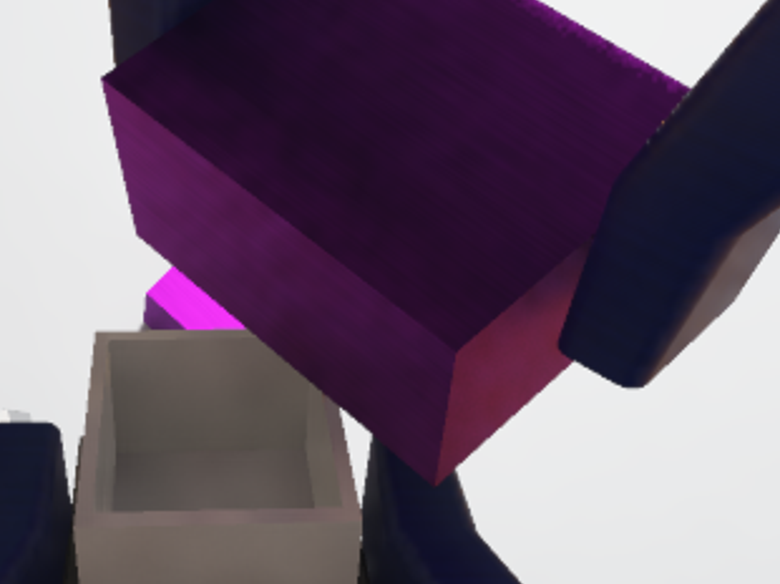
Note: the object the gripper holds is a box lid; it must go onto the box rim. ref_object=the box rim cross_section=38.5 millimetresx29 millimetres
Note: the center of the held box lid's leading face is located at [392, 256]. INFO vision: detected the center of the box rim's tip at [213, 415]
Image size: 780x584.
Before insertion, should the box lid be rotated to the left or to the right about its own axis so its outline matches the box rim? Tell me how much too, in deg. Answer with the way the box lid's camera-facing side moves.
left, 39°
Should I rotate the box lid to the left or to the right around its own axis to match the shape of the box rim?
left
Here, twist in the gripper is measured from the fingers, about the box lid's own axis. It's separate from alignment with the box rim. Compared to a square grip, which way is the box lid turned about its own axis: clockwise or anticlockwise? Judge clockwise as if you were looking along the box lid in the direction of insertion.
clockwise
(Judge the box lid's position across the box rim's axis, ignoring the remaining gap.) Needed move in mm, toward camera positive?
5.0 mm
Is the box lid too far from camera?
Yes
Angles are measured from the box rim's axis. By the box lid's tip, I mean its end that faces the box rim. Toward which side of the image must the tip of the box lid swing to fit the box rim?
Left
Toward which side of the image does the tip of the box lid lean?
Right
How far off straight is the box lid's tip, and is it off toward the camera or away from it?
24°, away from the camera
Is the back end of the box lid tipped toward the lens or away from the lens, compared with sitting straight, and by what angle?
Toward the lens, 24°
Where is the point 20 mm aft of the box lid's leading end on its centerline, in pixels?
[401, 117]
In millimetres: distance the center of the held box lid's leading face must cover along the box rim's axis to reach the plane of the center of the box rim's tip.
18.0 mm
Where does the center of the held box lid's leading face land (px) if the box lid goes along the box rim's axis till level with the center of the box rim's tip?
[378, 397]
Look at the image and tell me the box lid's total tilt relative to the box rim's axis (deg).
24°
